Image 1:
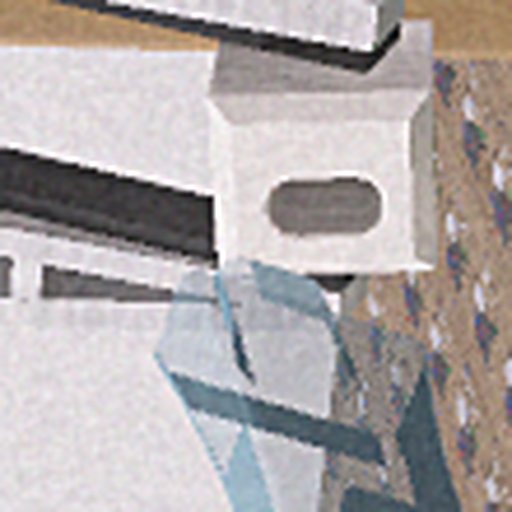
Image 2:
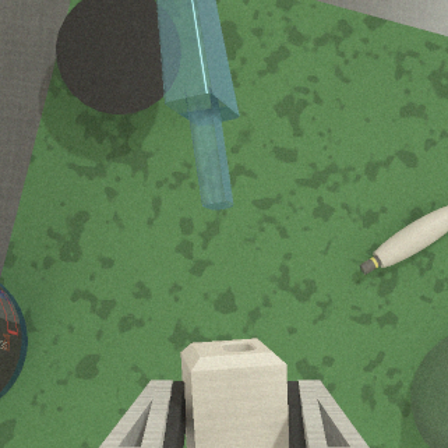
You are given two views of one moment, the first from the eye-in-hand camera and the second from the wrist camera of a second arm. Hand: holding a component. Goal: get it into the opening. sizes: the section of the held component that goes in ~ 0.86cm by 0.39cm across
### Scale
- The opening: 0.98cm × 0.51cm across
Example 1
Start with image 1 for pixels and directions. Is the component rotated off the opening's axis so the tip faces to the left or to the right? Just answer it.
left
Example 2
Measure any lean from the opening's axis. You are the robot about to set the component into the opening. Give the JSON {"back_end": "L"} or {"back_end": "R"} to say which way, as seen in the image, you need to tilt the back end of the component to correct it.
{"back_end": "L"}
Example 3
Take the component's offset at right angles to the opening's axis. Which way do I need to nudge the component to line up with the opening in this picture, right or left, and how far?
Right, 4 mm
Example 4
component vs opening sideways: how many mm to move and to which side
4 mm, right
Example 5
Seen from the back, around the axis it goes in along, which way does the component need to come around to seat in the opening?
Counterclockwise
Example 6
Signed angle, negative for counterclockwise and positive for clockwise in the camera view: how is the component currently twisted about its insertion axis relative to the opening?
23°
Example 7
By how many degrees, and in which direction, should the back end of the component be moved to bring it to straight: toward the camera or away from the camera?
6°, away from the camera
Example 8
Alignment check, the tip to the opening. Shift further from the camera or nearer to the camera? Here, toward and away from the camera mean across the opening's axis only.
further
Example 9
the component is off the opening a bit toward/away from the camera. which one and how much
toward, 2 mm
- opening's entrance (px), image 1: [325, 208]
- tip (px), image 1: [268, 288]
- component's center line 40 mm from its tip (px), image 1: [337, 480]
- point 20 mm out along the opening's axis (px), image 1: [317, 301]
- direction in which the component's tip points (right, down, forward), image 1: [-0.17, -0.40, 0.90]
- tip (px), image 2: [218, 206]
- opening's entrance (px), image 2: [238, 346]
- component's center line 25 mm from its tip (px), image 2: [195, 49]
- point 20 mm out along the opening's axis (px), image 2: [232, 229]
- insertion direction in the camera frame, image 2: [0.04, 0.97, 0.23]
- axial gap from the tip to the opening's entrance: 24 mm
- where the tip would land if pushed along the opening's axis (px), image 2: [225, 350]
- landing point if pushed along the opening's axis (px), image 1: [282, 178]
